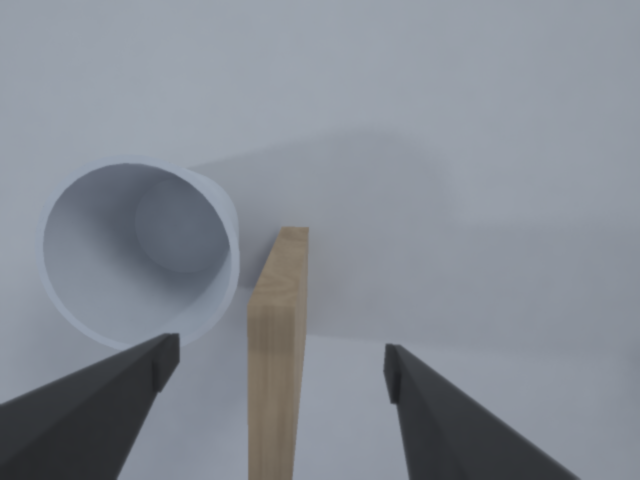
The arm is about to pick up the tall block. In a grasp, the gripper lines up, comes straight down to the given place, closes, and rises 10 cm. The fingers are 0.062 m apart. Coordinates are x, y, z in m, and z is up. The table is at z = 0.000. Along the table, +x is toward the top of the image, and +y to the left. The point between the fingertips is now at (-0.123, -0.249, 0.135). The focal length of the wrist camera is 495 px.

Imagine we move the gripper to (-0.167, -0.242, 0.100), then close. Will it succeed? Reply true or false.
true

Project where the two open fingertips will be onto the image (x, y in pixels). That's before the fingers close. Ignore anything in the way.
(195, 411) and (353, 419)

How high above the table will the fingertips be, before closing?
0.100 m
